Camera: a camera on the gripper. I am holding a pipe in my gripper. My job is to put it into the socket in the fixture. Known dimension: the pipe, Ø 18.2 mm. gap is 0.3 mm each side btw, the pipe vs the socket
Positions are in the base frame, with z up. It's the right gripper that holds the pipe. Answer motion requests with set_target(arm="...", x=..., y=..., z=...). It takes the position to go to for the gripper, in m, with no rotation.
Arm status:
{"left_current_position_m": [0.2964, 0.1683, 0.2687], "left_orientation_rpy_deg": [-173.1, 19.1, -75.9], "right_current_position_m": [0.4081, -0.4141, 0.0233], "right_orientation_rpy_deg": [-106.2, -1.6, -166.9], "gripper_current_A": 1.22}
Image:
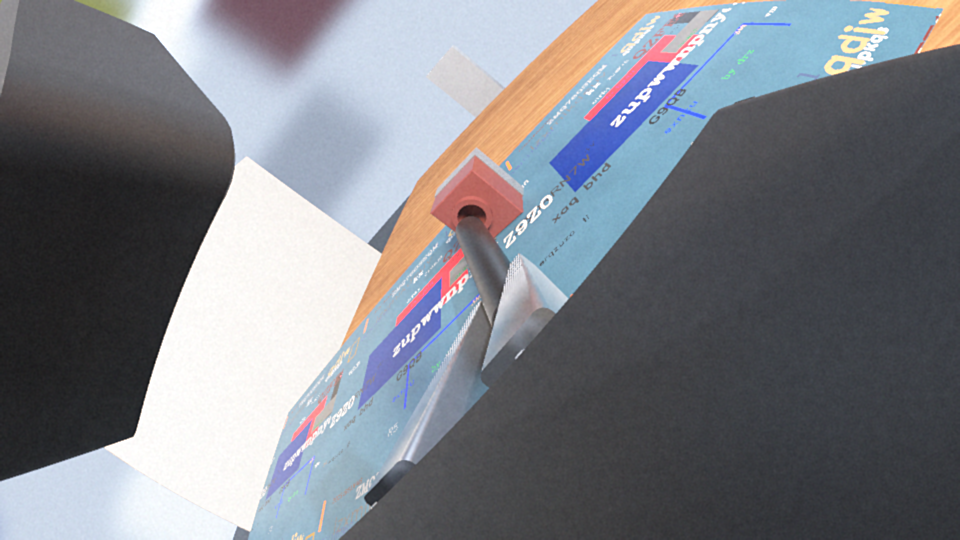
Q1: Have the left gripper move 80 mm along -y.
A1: set_target(arm="left", x=0.2964, y=0.0883, z=0.2687)
